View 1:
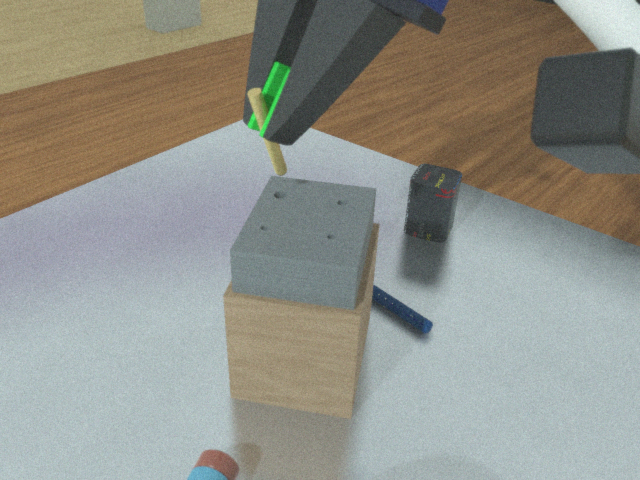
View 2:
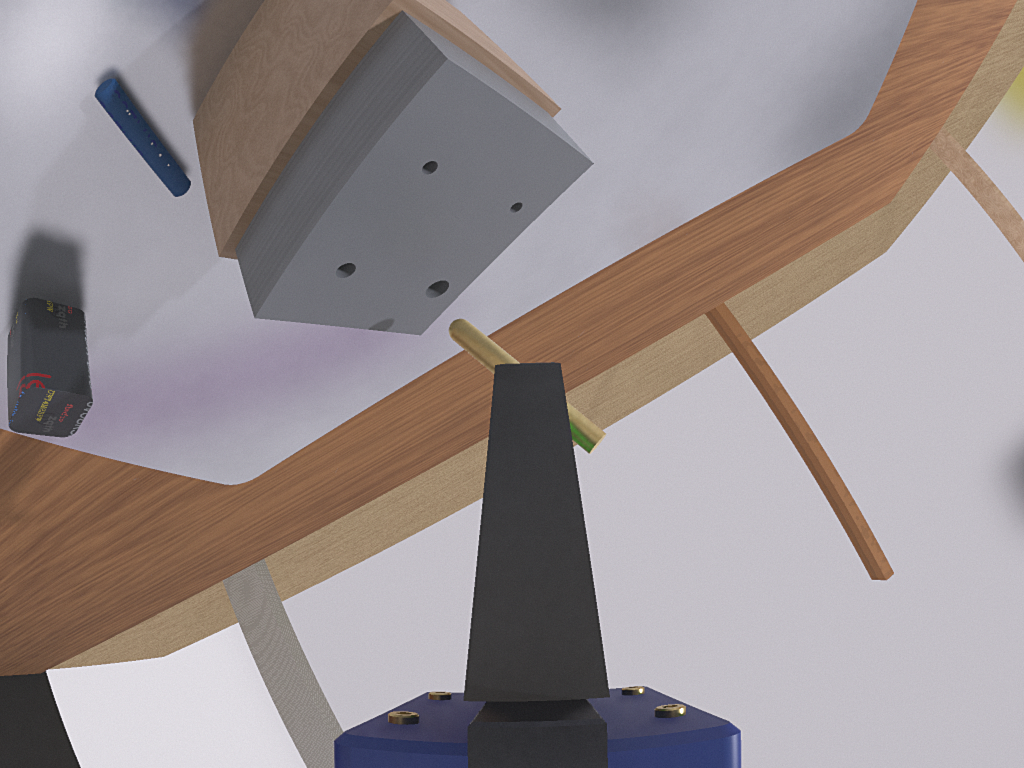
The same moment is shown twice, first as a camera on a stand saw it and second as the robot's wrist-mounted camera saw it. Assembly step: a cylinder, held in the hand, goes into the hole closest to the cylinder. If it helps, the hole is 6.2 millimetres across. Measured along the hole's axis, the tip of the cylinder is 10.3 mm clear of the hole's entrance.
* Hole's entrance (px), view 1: (280, 195)
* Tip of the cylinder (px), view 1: (282, 174)
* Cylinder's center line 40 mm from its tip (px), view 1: (256, 98)
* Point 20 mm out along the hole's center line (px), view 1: (280, 154)
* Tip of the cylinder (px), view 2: (452, 323)
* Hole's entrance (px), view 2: (437, 289)
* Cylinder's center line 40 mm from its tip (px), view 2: (587, 435)
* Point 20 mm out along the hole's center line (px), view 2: (474, 355)
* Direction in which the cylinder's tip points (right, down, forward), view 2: [-0.74, -0.61, 0.28]
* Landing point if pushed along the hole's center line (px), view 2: (433, 290)
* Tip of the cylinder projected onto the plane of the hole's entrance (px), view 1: (282, 194)
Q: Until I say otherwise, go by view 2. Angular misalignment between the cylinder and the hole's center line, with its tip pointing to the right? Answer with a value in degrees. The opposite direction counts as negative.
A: -19
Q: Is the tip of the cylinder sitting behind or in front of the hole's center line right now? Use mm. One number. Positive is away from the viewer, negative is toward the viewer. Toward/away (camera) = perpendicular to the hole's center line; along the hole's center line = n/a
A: 0
